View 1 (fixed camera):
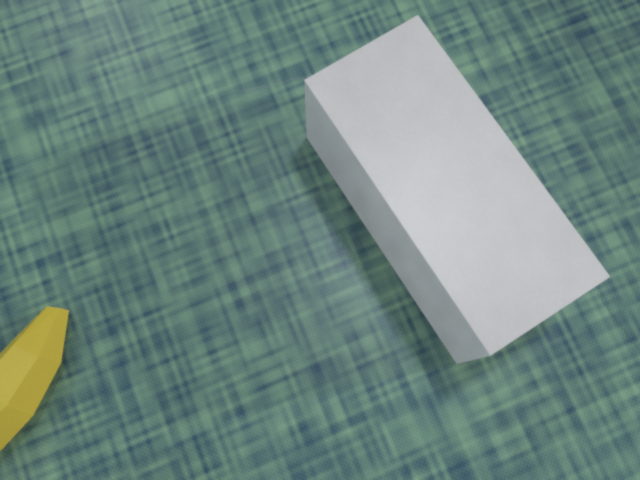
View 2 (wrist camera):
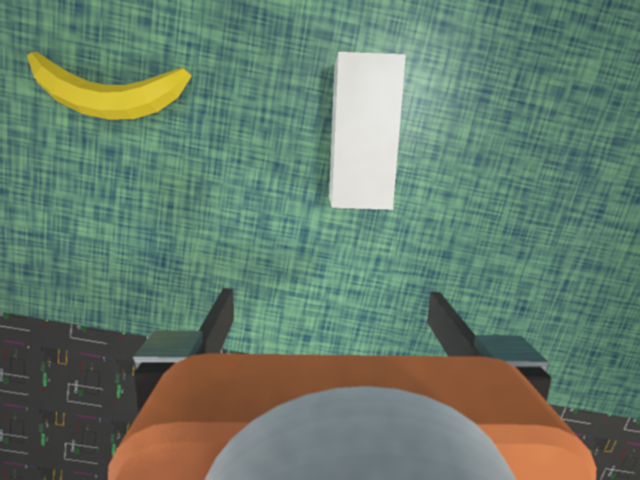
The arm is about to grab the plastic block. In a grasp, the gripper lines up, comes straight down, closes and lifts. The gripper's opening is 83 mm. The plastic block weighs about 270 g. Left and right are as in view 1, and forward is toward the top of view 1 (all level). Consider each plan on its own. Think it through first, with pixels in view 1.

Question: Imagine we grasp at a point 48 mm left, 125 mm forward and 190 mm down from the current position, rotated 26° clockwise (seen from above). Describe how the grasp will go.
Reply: Open fingertips: [240, 101] and [441, 81]
Their height above the table: 20 mm
Way in: clear.
The fingers overlap it by 34 mm from their tips.
They meet a corner or a slope.
That's too steep for friction to hold.
Answer: It slips out as the fingers close.

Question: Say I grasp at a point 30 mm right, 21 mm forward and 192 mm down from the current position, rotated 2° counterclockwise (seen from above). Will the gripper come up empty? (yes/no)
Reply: Open fingertips: [462, 413] and [633, 286]
Their height above the table: 19 mm
Way in: clear.
Between the pads: nothing. They close 5 mm to the side of it.
Answer: yes
